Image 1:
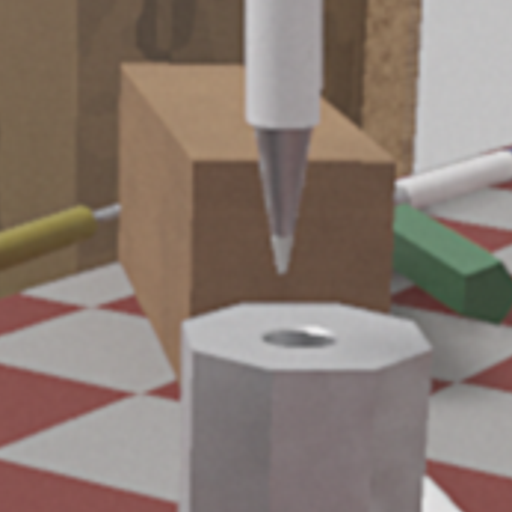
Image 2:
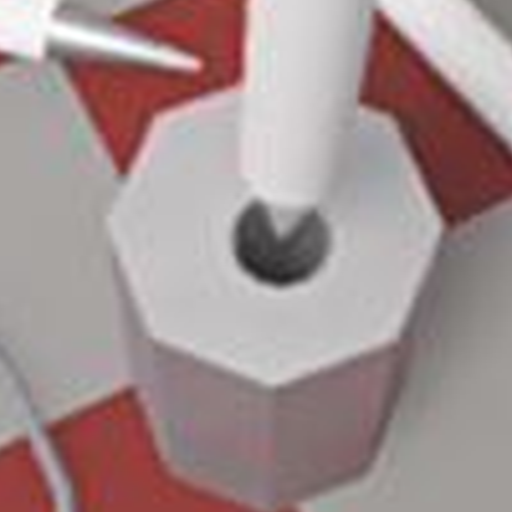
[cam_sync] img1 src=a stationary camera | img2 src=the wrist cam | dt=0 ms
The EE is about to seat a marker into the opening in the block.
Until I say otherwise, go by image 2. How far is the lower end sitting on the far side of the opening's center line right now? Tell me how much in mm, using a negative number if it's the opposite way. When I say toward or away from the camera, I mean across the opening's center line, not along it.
-4

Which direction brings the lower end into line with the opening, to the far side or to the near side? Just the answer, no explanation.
far side

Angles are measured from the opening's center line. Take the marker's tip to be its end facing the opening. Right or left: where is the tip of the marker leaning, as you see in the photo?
left

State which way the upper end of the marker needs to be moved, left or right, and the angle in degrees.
Left, 2 degrees

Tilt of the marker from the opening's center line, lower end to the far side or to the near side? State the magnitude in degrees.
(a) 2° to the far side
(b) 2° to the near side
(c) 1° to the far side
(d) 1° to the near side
a

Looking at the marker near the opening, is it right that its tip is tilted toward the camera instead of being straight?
No

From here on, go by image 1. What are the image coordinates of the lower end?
(282, 271)

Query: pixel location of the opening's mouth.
(299, 337)

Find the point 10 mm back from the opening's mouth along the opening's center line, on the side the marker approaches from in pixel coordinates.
(301, 276)

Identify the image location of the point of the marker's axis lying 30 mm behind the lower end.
(284, 80)

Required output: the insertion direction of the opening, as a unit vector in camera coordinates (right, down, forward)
[-0.06, 0.95, 0.29]

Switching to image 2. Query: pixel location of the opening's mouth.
(280, 239)

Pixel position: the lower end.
(282, 232)

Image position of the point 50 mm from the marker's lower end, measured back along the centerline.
(305, 54)

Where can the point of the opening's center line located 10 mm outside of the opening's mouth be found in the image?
(282, 207)

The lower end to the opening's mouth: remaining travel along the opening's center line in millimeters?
11 mm

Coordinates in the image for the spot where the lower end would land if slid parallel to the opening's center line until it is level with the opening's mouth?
(281, 267)

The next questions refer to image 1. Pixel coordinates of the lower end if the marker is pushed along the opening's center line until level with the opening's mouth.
(279, 340)

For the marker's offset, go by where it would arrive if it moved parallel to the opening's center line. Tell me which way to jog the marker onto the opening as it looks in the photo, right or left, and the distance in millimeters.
Right, 3 millimeters

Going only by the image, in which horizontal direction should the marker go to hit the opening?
Rightward
